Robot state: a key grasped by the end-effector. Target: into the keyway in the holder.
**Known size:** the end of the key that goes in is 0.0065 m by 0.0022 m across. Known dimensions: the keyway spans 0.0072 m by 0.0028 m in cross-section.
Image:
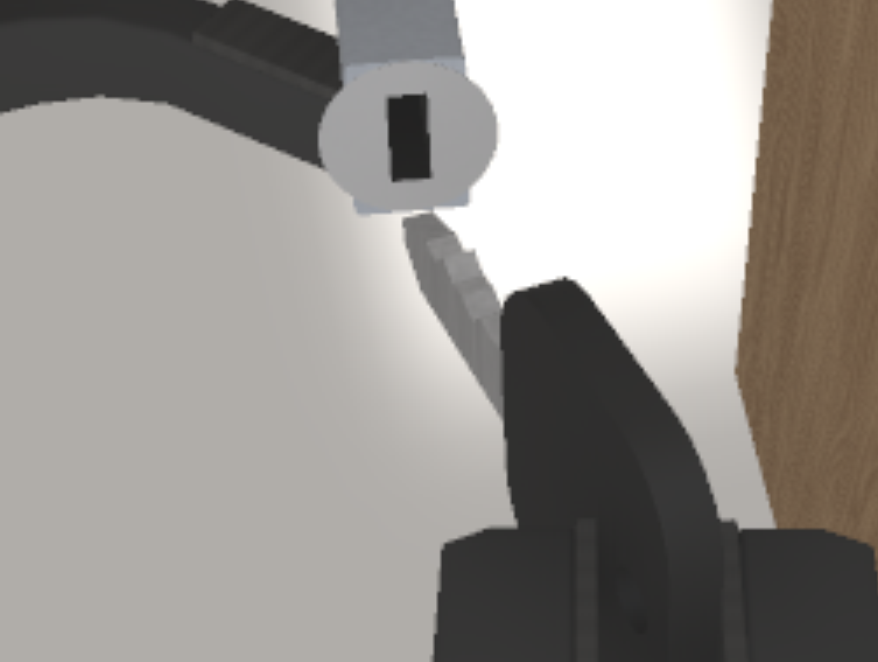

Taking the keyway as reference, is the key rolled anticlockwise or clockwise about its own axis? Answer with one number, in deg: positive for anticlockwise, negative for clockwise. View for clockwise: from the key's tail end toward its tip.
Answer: 0

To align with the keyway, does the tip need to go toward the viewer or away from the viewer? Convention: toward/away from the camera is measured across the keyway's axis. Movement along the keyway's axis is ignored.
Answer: Toward

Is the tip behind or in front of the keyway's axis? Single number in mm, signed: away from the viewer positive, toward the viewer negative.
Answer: 4.0
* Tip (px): (418, 226)
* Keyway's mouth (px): (409, 138)
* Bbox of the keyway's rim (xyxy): [385, 93, 431, 181]
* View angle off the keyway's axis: 35 degrees
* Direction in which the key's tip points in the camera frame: [-0.40, -0.54, 0.74]
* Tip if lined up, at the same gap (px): (414, 179)
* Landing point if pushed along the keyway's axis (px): (412, 184)
